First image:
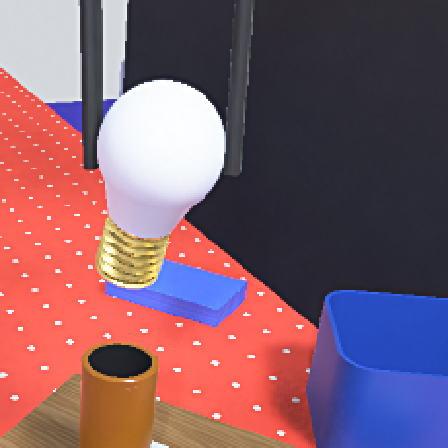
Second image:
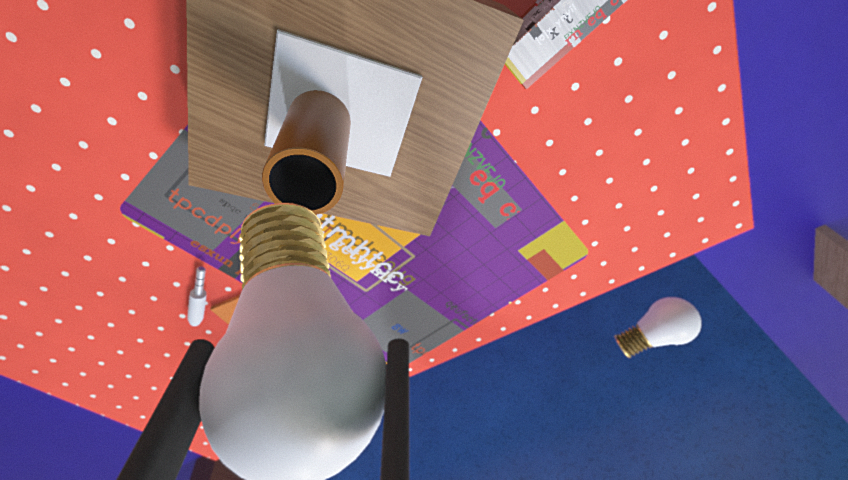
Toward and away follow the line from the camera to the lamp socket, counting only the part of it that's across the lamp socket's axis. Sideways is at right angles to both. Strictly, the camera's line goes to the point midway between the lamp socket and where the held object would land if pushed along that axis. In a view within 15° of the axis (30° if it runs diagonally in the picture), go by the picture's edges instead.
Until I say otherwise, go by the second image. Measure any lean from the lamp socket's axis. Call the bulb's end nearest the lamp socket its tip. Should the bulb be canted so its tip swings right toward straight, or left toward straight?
Right
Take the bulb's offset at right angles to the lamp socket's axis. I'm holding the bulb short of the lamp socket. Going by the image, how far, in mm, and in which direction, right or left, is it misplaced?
3.0 mm, left
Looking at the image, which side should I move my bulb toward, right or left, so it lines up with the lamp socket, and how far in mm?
Right, 3.0 mm
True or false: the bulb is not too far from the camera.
True
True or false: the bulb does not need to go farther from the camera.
False
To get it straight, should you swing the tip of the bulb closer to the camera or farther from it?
farther
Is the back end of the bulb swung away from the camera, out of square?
Yes
